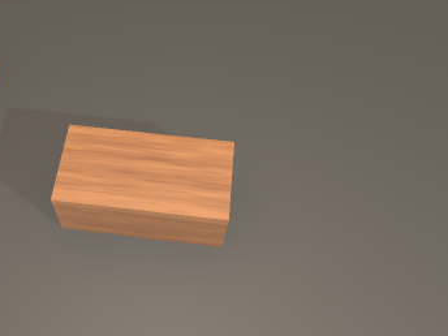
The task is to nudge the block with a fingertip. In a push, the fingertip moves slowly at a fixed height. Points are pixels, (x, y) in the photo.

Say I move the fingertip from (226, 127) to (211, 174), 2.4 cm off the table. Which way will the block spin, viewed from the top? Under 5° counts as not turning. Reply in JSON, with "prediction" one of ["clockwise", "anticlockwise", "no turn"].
{"prediction": "clockwise"}
